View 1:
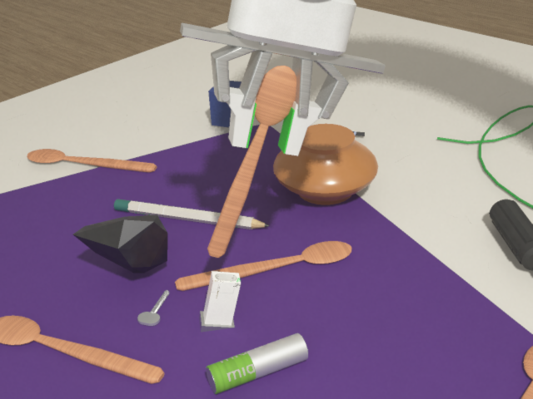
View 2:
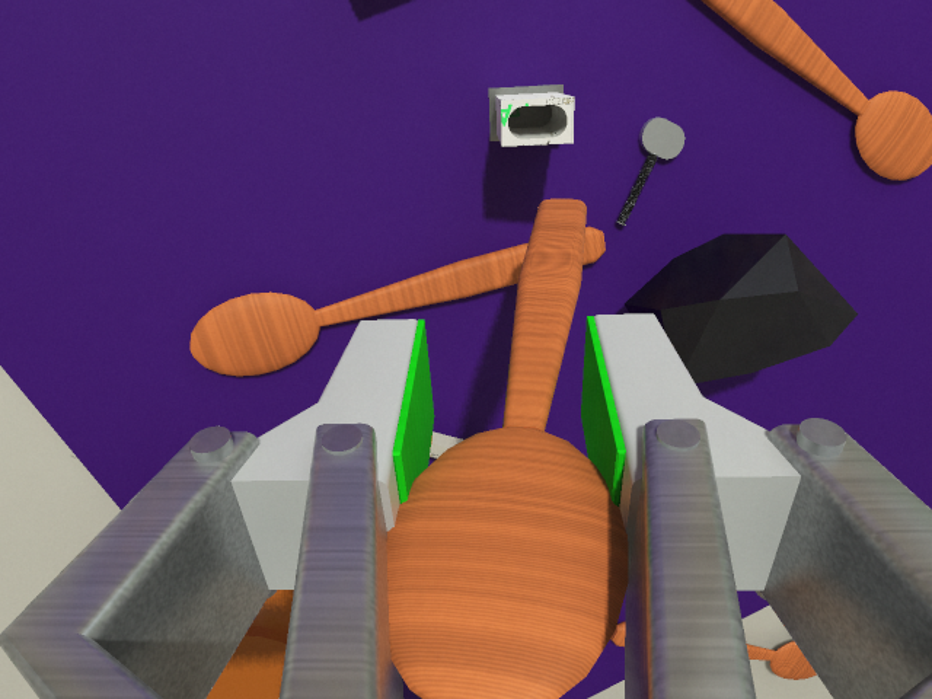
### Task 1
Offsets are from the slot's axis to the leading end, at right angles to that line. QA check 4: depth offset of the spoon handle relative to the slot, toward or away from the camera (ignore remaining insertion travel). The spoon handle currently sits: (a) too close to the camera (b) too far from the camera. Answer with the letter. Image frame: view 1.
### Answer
b
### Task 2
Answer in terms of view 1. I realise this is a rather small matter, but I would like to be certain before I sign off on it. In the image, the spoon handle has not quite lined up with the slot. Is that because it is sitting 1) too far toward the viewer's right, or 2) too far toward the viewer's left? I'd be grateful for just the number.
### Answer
2
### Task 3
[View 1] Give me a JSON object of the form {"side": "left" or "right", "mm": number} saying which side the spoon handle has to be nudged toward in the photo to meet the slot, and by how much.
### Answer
{"side": "right", "mm": 11}
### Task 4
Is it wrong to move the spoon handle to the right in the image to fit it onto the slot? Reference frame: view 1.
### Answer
No
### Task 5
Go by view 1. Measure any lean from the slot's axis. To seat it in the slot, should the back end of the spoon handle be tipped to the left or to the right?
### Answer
left
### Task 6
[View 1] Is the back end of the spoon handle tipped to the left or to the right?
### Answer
right
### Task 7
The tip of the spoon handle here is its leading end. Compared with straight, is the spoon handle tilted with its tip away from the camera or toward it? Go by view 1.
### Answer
It's tilted with its tip toward the camera.
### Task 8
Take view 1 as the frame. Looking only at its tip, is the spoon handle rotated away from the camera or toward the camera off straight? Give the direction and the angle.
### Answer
Toward the camera, 9°
